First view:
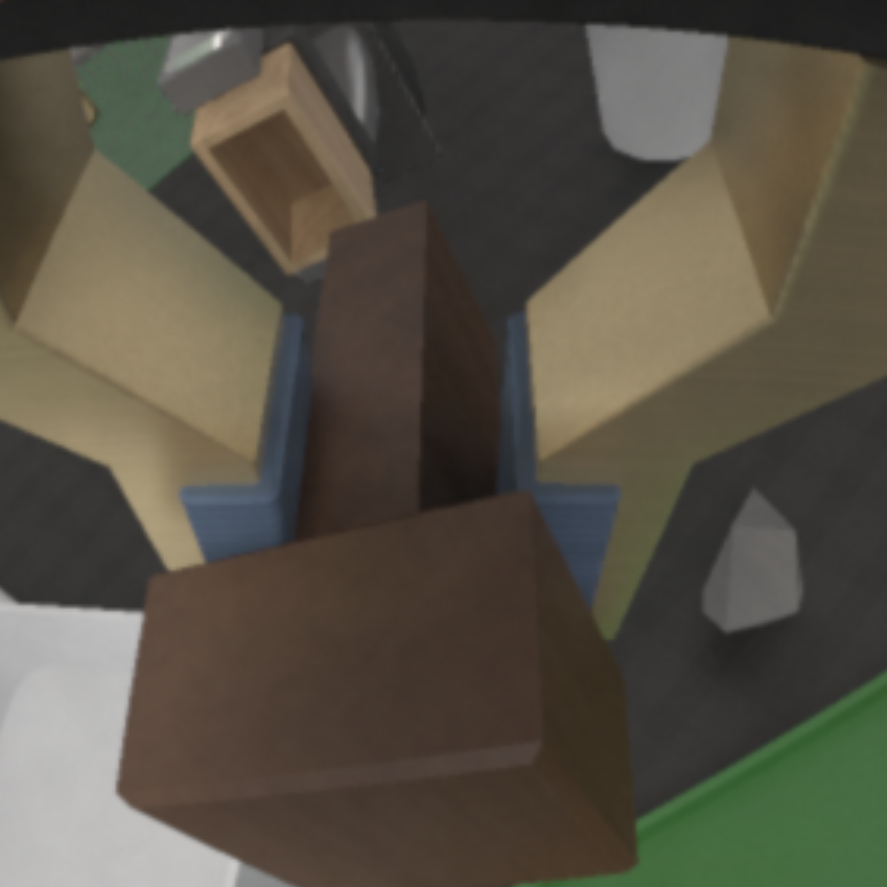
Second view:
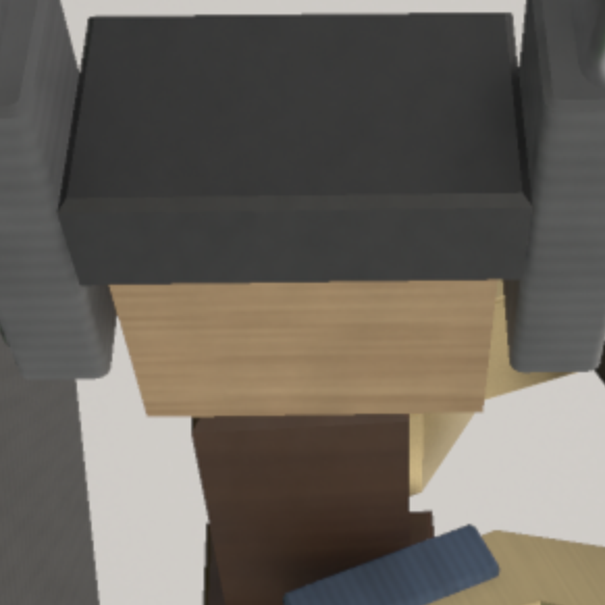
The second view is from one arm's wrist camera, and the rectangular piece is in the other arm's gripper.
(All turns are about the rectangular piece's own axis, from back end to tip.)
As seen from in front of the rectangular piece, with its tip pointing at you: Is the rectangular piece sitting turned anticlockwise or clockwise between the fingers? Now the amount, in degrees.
21° clockwise

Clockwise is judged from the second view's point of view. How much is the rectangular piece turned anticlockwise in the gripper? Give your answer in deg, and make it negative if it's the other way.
-21

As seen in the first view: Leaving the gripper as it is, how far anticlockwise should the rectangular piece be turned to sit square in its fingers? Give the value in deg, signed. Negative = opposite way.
-21

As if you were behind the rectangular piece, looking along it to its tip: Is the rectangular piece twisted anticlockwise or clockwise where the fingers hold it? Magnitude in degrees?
21° anticlockwise

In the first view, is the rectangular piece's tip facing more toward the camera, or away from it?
away
